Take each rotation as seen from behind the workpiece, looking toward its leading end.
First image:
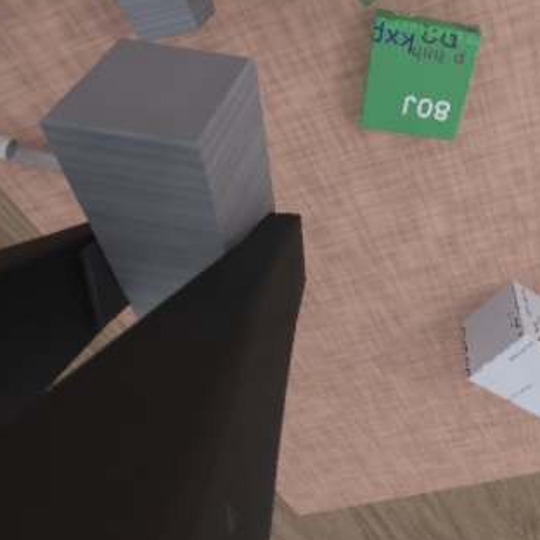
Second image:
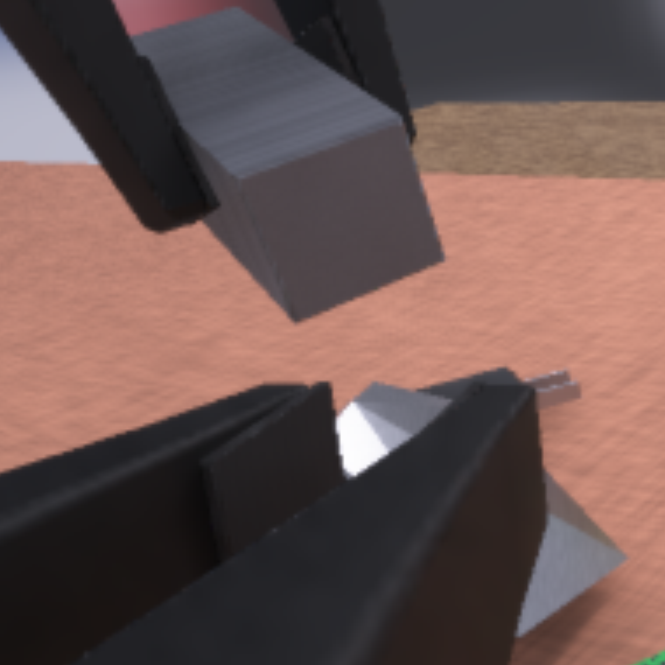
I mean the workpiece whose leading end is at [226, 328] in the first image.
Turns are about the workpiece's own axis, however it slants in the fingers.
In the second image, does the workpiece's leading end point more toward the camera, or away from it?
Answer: Toward

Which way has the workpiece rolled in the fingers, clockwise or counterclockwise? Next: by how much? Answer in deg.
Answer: 6° clockwise
